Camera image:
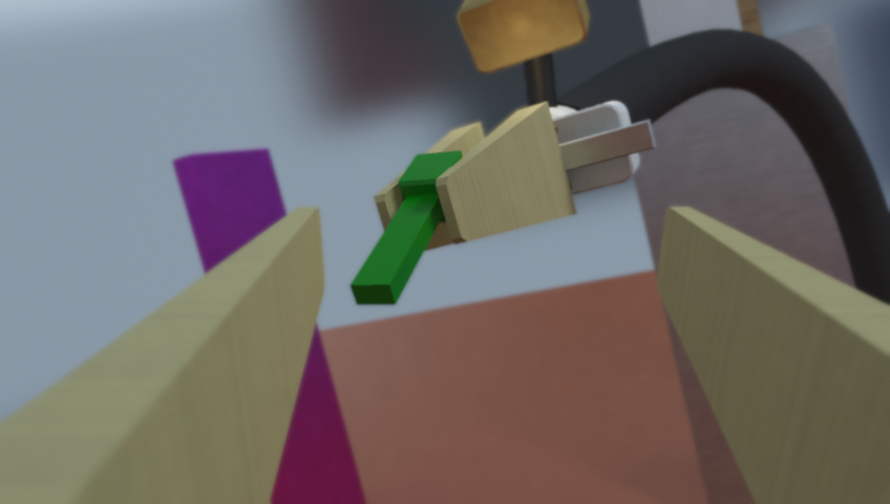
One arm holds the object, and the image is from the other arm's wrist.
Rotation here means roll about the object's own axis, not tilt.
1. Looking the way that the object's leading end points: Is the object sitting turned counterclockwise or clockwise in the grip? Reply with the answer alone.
counterclockwise

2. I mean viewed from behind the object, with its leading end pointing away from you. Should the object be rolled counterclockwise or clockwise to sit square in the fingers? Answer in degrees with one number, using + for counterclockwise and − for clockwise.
-11

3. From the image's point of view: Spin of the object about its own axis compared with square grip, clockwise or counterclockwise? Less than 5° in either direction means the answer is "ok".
clockwise
